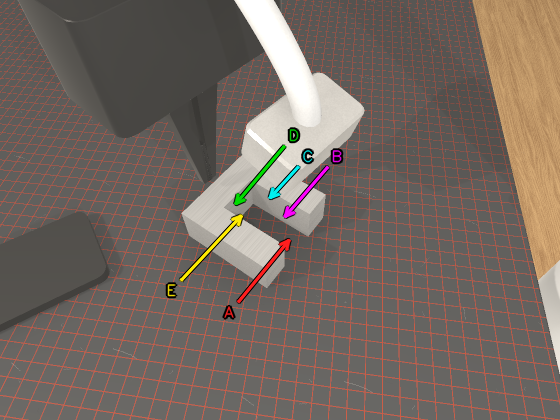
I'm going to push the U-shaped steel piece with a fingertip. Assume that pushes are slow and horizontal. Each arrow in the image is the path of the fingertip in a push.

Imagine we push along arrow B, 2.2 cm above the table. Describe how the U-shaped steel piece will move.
It slides, and turns clockwise by about 25° (seen from above).
